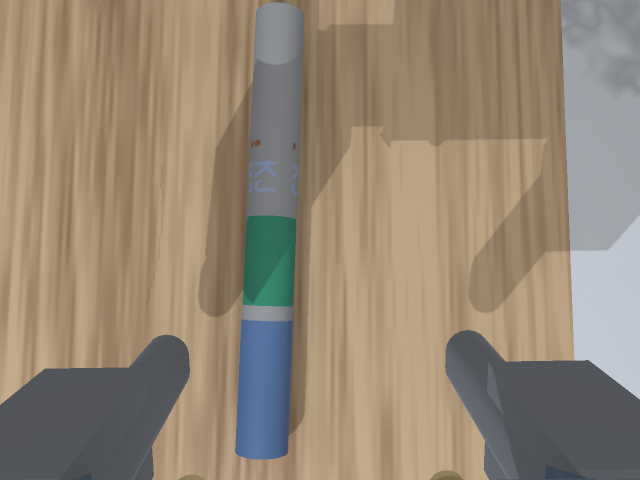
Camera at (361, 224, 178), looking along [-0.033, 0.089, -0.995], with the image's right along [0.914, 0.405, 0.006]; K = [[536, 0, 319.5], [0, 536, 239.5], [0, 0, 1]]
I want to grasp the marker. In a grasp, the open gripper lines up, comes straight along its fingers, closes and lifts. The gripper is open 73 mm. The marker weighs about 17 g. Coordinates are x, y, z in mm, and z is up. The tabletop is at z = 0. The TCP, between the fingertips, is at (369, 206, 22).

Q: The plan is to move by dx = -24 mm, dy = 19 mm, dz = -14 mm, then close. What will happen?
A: It's held firmly, and lifts cleanly.

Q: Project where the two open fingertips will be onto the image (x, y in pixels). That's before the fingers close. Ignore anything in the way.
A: (156, 269) and (386, 266)

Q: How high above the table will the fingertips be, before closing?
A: 8 mm

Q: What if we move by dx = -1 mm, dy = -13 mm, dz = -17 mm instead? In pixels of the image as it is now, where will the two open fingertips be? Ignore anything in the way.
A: (181, 391) and (412, 387)
